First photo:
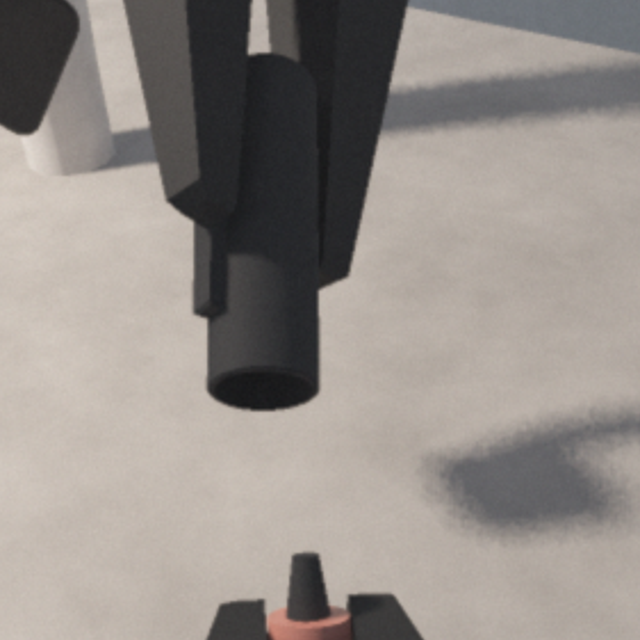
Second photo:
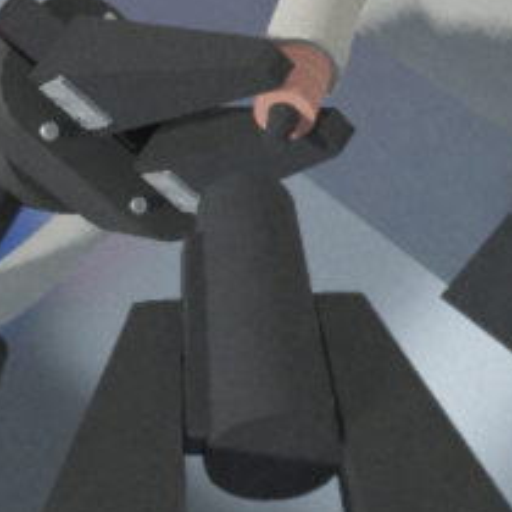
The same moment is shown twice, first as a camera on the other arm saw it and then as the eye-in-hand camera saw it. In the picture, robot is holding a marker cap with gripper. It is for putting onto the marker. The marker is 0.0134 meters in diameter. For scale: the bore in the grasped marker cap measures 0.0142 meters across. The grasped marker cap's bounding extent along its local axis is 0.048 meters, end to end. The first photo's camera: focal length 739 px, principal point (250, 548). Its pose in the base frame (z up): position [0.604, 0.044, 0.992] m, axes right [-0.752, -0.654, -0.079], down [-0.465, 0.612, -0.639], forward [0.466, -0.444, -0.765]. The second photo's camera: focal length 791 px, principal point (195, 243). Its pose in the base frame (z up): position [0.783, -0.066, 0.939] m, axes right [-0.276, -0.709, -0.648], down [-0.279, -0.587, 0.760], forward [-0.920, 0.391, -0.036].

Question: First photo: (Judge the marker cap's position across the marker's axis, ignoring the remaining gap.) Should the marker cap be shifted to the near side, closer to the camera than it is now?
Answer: Yes
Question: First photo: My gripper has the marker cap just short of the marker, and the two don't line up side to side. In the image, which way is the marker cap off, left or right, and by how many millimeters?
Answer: Left, 4.8 mm
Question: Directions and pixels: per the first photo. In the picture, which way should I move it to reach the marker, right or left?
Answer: right
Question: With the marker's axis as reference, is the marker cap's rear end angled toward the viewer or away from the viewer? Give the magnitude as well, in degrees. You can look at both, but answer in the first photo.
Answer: Away, 22°
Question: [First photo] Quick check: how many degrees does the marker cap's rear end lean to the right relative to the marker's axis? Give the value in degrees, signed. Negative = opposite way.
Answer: +3
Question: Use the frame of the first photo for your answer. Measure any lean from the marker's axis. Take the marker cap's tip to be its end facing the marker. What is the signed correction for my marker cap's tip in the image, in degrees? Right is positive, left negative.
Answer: 3°
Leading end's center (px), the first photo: (263, 391)
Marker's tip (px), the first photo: (305, 555)
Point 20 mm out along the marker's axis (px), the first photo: (298, 413)
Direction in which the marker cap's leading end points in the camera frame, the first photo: [0.00, 0.98, -0.18]
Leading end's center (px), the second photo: (245, 213)
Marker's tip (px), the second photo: (273, 146)
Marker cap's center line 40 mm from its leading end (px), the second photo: (267, 404)
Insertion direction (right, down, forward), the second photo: [0.29, -0.76, 0.59]
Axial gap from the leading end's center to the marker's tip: 23.3 mm
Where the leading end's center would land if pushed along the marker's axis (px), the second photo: (277, 119)
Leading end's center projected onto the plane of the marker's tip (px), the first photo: (272, 549)
